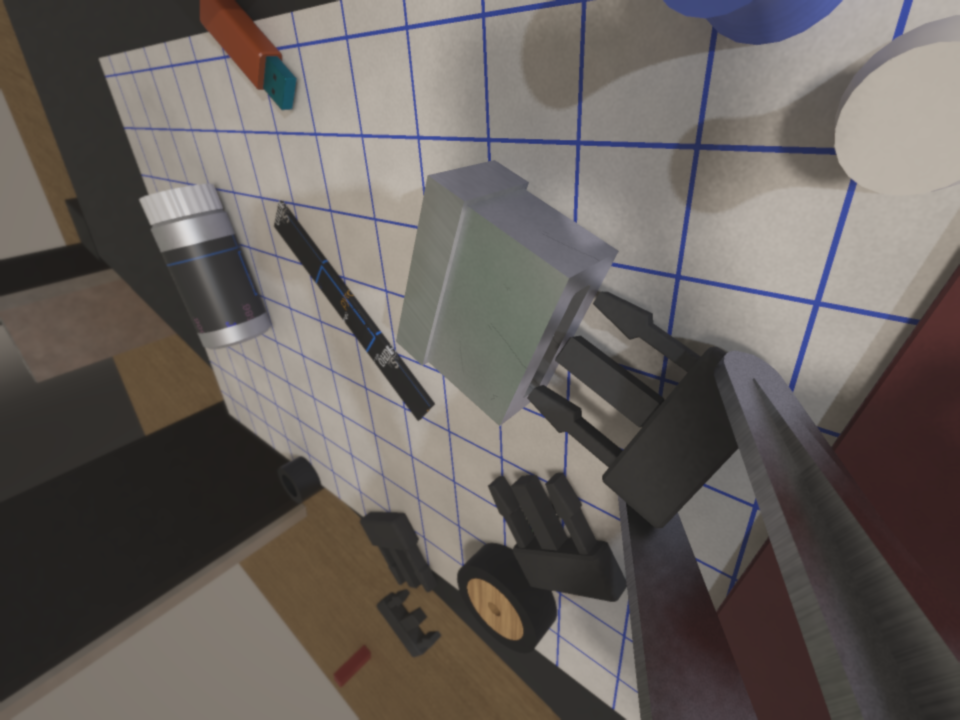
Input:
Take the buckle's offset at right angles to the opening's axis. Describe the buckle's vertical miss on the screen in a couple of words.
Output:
Too far up

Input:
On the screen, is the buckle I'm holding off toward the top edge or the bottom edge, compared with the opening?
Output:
top

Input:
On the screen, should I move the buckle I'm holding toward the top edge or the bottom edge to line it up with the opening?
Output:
bottom
